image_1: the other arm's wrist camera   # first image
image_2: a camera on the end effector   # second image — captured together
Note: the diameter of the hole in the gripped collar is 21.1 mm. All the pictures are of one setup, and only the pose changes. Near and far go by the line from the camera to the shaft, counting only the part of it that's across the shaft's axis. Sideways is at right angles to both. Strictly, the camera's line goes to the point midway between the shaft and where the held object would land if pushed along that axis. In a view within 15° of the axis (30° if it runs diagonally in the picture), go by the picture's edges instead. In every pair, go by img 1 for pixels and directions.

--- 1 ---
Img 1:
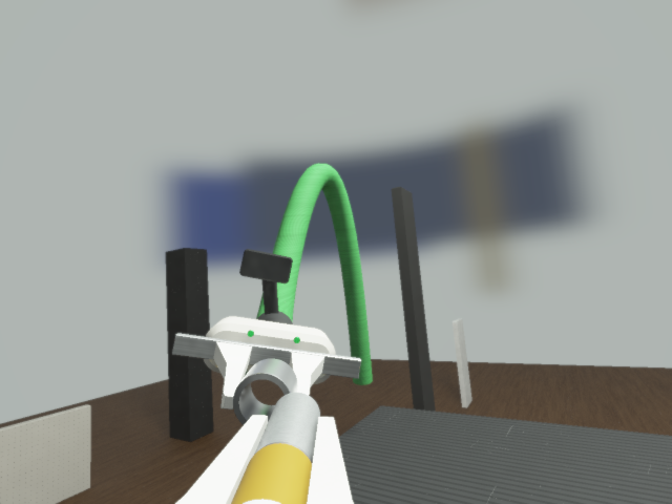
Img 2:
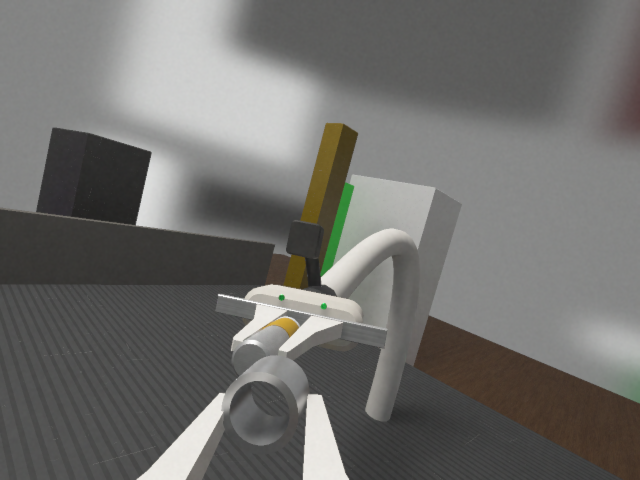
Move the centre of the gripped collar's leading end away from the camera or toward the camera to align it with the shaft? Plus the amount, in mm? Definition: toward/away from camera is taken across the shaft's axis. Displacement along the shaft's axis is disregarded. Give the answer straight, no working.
Toward, 9 mm
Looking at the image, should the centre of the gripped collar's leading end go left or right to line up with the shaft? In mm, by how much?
Right, 16 mm
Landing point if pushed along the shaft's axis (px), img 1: [253, 419]
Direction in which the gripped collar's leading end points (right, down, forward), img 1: [-0.01, 0.00, -1.00]

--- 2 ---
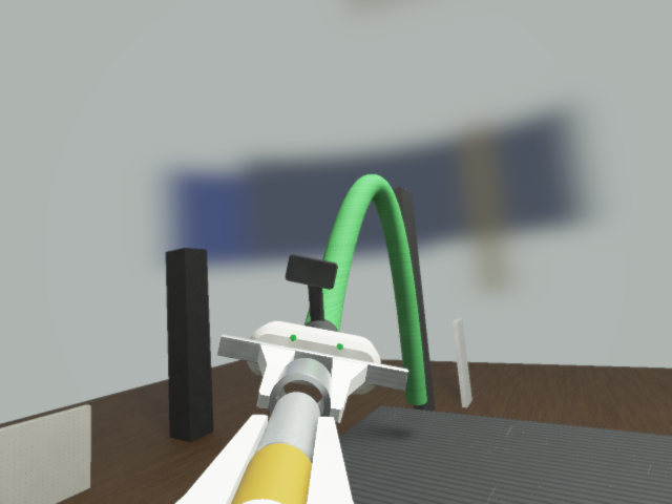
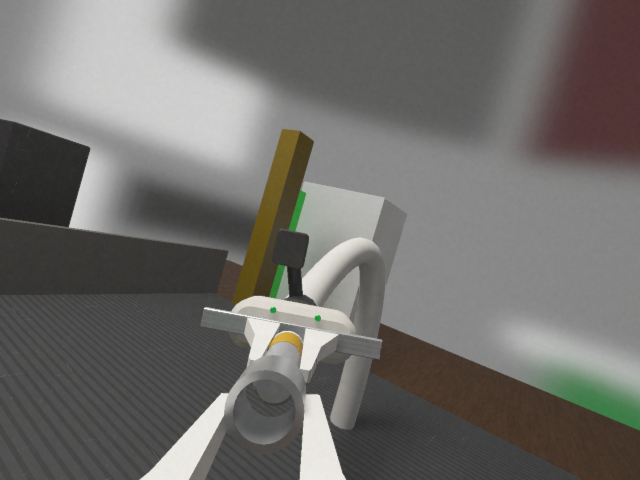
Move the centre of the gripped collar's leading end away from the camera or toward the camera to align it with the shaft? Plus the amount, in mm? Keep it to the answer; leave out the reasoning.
0 mm
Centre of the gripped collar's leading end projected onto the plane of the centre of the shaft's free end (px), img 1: [297, 413]
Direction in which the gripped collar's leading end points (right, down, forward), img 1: [-0.02, 0.00, -1.00]

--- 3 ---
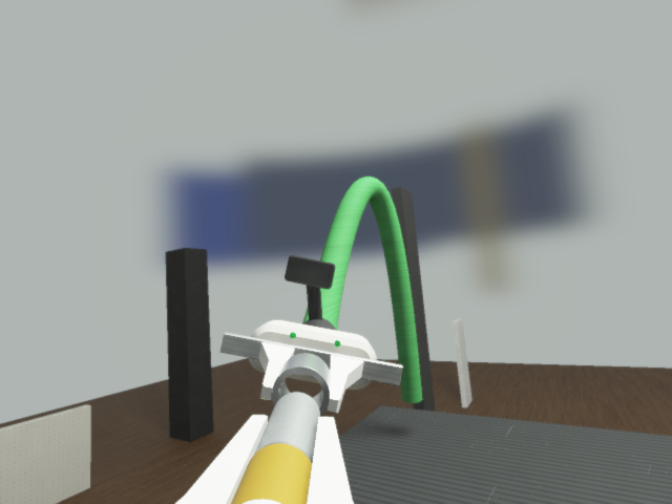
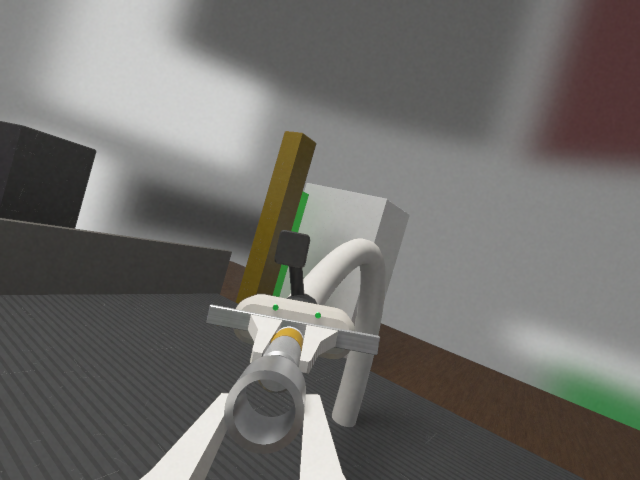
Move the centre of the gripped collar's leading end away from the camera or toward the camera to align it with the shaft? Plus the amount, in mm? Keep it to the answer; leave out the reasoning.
Toward, 1 mm
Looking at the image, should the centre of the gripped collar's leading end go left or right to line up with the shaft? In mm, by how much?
Right, 1 mm
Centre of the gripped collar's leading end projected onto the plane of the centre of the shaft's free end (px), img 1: [295, 415]
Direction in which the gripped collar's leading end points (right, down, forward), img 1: [-0.01, 0.00, -1.00]

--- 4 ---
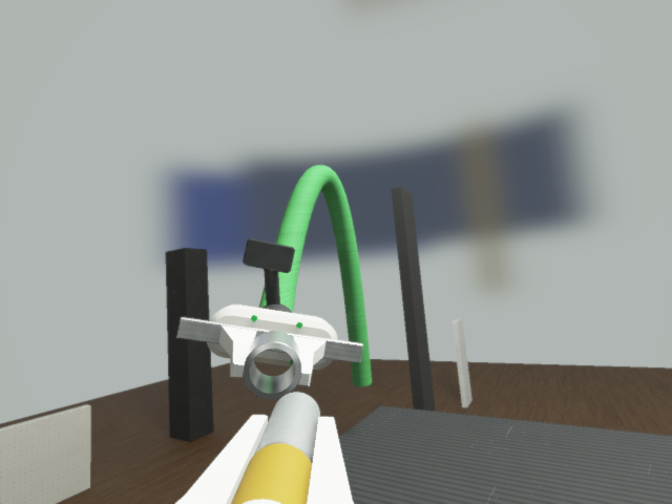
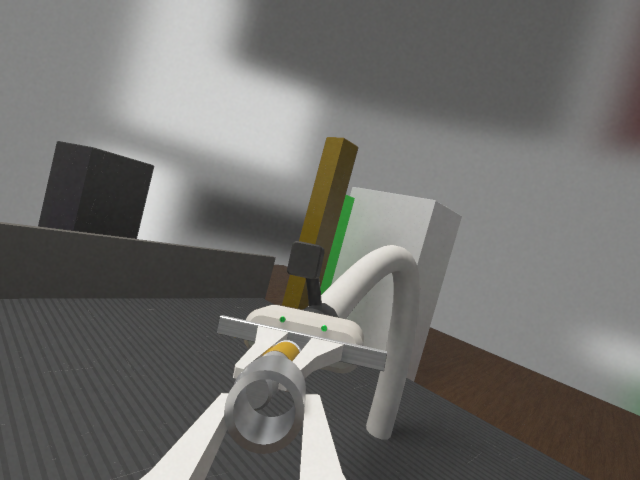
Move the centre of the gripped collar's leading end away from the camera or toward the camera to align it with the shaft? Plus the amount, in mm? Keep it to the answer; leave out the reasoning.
Away, 5 mm
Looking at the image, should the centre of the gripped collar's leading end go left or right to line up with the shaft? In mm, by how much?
Right, 17 mm
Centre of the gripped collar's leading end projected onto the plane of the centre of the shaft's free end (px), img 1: [263, 387]
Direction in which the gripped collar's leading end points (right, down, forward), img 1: [0.15, 0.02, -0.99]

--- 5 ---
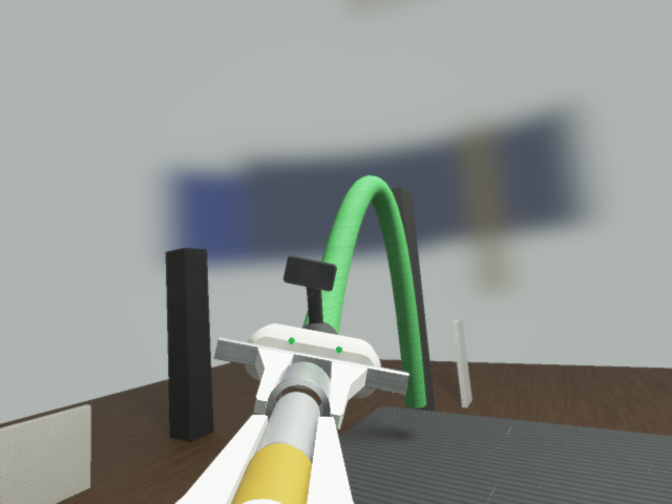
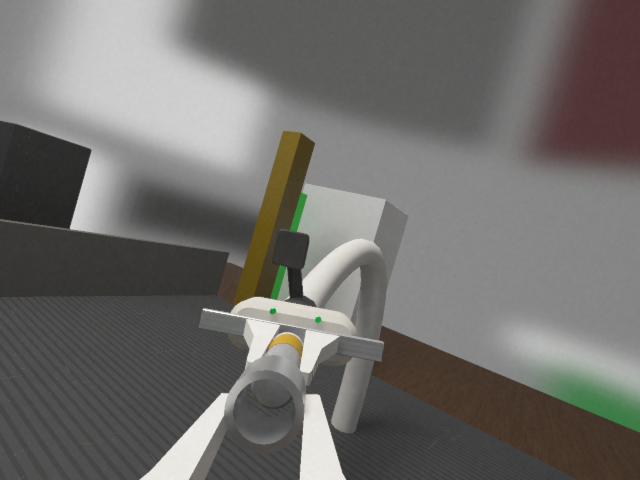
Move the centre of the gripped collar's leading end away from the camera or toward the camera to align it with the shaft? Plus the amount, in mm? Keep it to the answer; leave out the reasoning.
0 mm
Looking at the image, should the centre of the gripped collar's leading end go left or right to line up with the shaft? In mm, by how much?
0 mm
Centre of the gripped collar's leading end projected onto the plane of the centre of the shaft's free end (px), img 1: [297, 414]
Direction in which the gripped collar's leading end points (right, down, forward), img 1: [-0.01, 0.00, -1.00]
